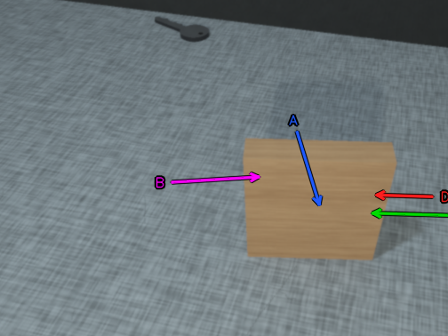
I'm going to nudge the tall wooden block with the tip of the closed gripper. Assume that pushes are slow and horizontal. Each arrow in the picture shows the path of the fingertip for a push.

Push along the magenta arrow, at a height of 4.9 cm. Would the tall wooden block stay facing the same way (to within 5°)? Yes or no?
Yes
